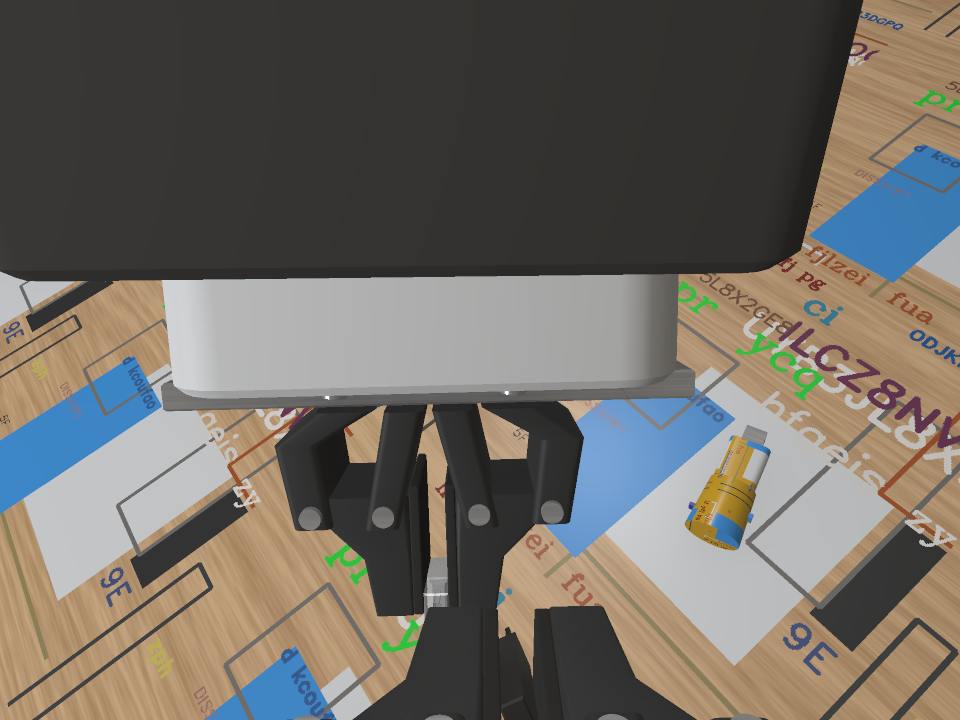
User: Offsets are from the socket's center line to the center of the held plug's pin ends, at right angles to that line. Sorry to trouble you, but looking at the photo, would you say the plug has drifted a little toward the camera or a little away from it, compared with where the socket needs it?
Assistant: toward
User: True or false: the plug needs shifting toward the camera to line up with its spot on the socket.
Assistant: False
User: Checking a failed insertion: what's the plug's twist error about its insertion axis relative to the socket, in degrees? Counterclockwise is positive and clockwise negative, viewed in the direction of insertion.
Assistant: 22°
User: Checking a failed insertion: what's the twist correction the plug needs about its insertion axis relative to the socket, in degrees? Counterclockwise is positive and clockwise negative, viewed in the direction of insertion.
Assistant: -22°
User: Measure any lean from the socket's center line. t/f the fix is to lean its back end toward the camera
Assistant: false
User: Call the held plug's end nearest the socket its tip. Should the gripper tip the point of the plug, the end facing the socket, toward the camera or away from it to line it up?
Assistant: Toward the camera
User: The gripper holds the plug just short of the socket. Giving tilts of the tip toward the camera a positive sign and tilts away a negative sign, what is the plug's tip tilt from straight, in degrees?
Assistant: -6°
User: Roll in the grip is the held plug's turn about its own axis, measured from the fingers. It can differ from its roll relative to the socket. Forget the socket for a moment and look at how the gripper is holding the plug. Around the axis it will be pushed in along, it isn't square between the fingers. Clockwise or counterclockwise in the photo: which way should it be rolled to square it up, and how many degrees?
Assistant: clockwise, 24 degrees
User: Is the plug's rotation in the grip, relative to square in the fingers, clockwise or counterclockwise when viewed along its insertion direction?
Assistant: Counterclockwise
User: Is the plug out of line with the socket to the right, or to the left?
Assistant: right
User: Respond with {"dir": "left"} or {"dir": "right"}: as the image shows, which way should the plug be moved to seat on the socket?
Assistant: {"dir": "left"}
